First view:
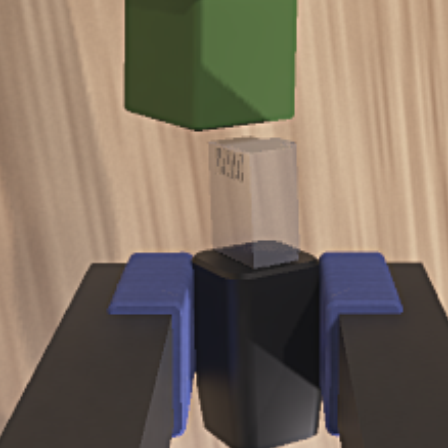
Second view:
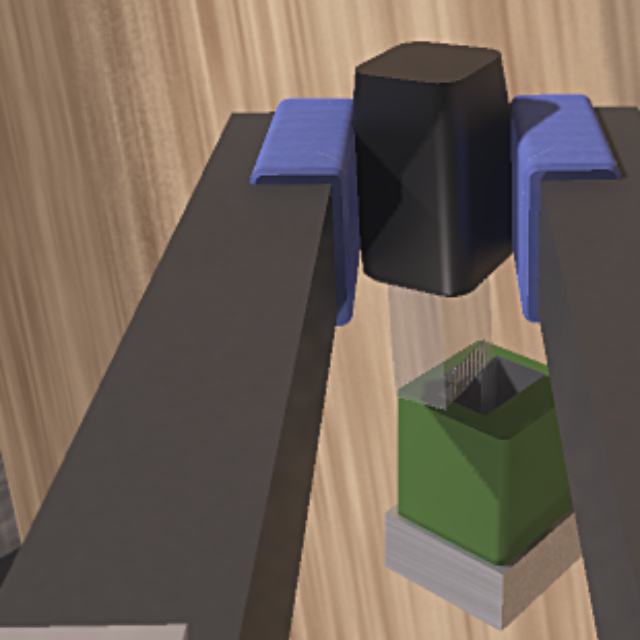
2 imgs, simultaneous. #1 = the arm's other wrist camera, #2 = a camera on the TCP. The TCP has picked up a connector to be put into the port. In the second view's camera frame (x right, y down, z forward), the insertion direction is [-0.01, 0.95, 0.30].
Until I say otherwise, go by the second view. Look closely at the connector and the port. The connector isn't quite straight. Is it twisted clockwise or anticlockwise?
anticlockwise

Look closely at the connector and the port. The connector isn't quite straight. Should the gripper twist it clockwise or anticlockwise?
clockwise

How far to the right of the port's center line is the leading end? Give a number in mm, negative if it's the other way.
-6

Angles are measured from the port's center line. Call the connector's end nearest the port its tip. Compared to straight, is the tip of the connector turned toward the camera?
No

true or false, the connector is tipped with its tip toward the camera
false

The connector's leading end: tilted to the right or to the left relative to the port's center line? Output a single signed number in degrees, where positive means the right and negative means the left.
3.2

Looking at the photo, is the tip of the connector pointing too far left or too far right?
It's pointing too far right.

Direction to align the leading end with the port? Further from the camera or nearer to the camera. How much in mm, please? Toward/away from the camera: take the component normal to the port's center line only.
Further, 4 mm

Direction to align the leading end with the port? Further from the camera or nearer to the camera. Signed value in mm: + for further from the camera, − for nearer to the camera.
4
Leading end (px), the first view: (250, 144)
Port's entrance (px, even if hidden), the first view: (208, 114)
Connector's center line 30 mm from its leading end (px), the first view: (258, 365)
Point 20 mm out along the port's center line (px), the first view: (206, 259)
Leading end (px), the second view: (445, 378)
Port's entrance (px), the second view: (491, 384)
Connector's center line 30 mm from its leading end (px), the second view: (432, 139)
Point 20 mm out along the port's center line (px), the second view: (495, 231)
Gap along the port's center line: 3 mm
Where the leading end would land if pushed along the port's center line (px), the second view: (444, 401)
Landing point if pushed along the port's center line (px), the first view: (251, 121)

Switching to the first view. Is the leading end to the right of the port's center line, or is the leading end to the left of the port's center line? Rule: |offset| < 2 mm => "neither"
Right

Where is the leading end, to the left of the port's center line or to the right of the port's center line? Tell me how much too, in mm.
Right, 6 mm
